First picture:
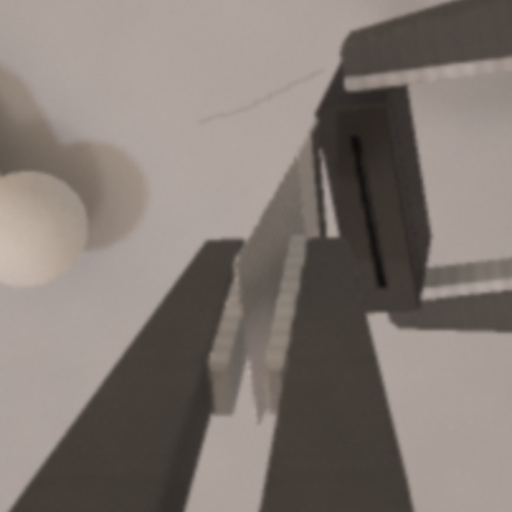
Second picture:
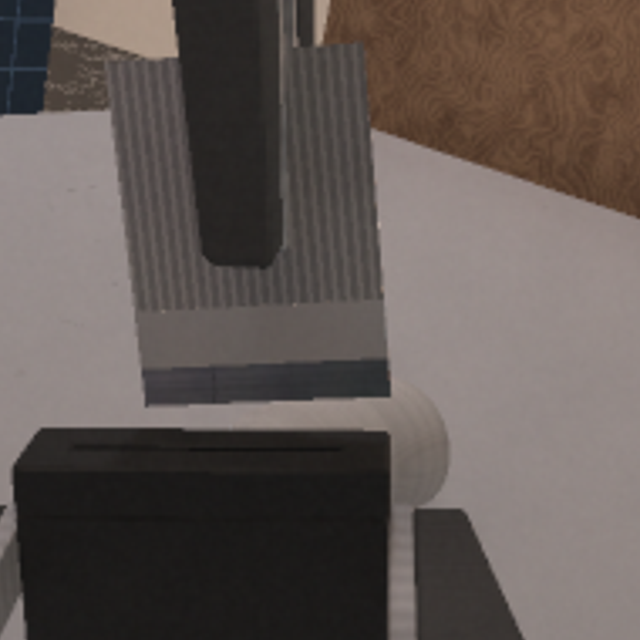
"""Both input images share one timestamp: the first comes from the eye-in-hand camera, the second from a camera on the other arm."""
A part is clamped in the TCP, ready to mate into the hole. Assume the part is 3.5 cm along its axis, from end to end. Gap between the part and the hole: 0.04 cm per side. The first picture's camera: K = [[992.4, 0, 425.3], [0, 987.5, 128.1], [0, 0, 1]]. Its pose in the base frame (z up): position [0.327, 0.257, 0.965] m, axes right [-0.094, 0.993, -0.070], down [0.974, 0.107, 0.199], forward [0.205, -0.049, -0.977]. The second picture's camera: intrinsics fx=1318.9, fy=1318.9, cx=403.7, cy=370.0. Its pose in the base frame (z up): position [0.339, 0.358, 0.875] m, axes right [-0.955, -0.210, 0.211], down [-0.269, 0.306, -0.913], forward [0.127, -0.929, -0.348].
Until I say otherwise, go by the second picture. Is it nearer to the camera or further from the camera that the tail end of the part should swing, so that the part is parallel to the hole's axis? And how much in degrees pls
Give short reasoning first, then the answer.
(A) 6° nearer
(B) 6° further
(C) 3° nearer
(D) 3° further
Leading end at x=267, y=401
10 mm back along its center line: x=257, y=305
If it were straight, that would be at x=265, y=307
The difference has a component of 2.9 px further from the camera
At about 2.68 px/mm, that's 2.9 / 2.68 = 1.1 mm
Its tail end leans asin(1.1 / 10) = 6° that way, so its leading end points nearer to the camera
So: A

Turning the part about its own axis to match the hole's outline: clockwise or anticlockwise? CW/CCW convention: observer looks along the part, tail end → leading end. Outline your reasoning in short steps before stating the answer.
Across its leading end, its midline runs from x=152, y=405 to x=385, y=396
Matched to the hole, that would run from x=147, y=410 to x=386, y=392
So it's rolled about 8° clockwise
So: anticlockwise

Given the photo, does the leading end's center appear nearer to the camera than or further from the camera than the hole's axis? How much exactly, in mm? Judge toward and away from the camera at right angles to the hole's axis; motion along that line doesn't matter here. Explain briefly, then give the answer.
The second picture: leading end at x=267, y=401, hole at x=207, y=447
The first picture: leading end at x=322, y=195, hole at x=369, y=215
Let g be the gap along the axis, d the offset away from the second picture's camera, and s the offset to the right in the second picture
s ≈ 6.1 mm
In the second picture it looks 4.4 mm out along the axis: 0.93 g + 0.37 d - 0.01 s = 4.4
In the first picture it looks -7.5 mm across the axis (right is positive): -0.86 d - 0.51 s = -7.5
Solving: g = 2.8 mm, d = 5.1 mm
So: further, 5.1 mm
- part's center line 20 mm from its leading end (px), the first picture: x=283, y=275
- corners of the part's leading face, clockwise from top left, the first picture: x=315, y=123, x=318, y=124, x=329, y=261, x=326, y=261
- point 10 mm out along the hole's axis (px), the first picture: x=359, y=247
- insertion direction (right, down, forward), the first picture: [0.09, -0.39, 0.92]
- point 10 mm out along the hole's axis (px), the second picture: x=204, y=351
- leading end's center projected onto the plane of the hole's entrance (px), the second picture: x=267, y=426
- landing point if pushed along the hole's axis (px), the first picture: x=326, y=187

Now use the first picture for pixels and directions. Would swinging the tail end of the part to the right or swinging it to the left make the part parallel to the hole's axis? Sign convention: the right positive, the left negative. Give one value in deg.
+3
